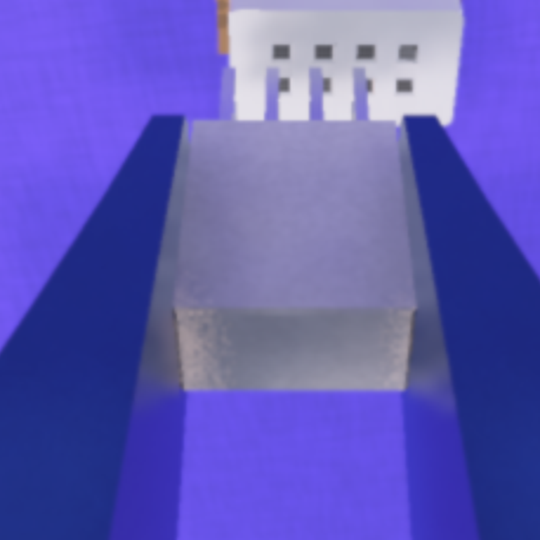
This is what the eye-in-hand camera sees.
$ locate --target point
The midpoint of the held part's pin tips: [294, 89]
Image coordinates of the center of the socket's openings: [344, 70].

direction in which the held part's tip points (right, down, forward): [0.00, -0.61, 0.79]
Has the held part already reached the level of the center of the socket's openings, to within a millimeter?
no
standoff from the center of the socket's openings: 2.5 mm
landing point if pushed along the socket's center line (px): [294, 71]
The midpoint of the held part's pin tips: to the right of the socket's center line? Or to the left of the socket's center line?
left
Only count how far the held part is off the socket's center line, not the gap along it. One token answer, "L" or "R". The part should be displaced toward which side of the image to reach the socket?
R
